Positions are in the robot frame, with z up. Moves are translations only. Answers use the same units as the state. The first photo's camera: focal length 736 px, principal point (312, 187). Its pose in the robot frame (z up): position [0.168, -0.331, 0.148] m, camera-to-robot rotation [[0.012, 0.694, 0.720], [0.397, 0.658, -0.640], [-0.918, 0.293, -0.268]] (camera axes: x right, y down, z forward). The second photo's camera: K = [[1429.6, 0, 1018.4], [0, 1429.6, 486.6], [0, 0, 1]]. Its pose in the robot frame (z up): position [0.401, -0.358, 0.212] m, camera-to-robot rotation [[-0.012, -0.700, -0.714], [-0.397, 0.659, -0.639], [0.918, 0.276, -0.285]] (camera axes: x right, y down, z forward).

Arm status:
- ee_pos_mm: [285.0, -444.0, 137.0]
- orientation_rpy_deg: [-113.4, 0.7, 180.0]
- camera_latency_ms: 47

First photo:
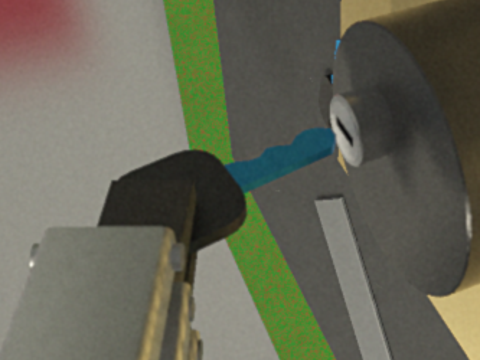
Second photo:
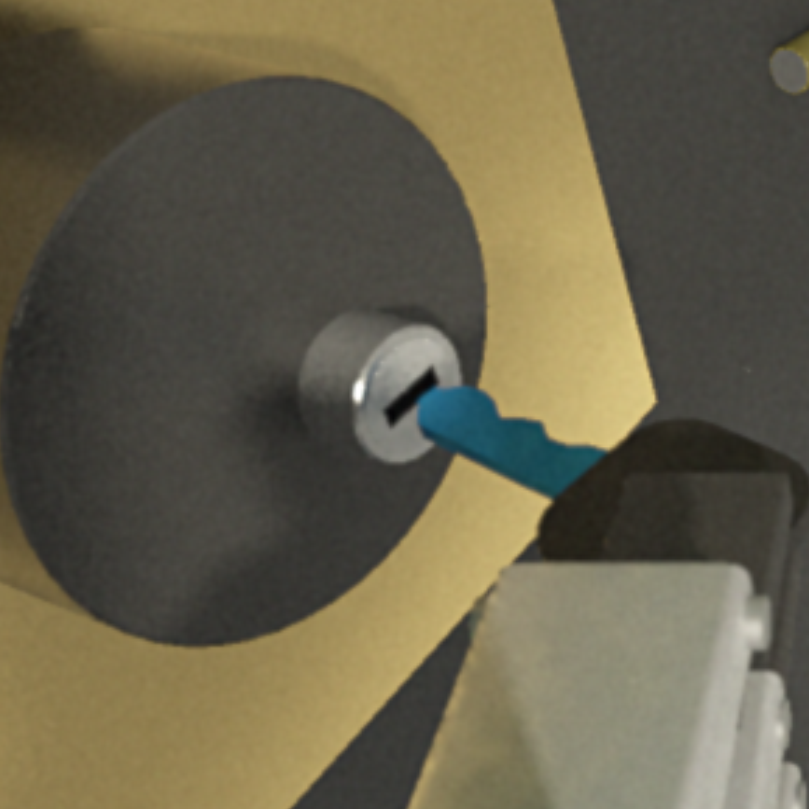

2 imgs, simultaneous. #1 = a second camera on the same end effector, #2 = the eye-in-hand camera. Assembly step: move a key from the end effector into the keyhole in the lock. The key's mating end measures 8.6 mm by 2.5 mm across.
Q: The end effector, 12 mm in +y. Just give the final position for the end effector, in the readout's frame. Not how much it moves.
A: [285.0, -432.0, 137.0]
